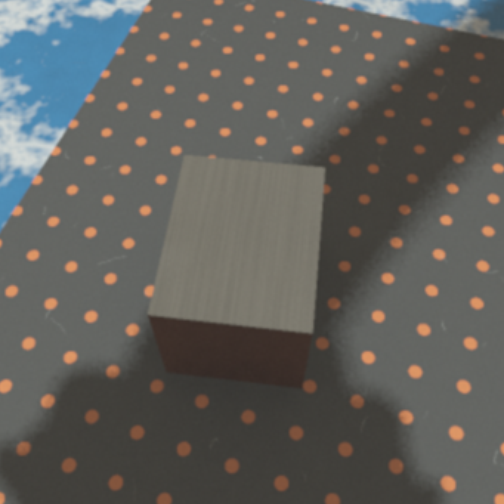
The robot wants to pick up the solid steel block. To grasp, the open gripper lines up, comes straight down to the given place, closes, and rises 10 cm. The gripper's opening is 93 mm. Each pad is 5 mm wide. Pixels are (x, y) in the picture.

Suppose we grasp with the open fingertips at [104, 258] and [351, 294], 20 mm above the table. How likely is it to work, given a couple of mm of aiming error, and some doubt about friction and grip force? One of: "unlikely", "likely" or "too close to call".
likely
